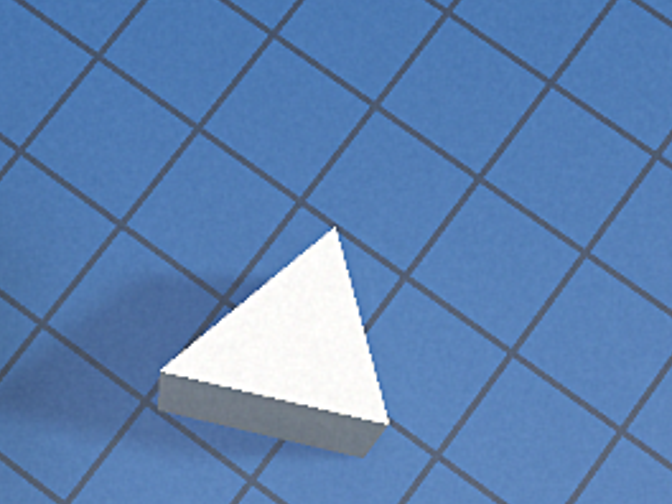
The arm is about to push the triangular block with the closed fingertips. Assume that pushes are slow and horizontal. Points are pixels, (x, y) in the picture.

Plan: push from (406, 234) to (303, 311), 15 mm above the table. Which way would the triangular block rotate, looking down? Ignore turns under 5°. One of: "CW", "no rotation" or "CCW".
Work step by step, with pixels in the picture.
In the picture, it goes mostly left.
The center of mass is at (286, 362).
The push's line passes above the center of mass.
Pushing left, above the center of mass, turns it counterclockwise.
Answer: CCW
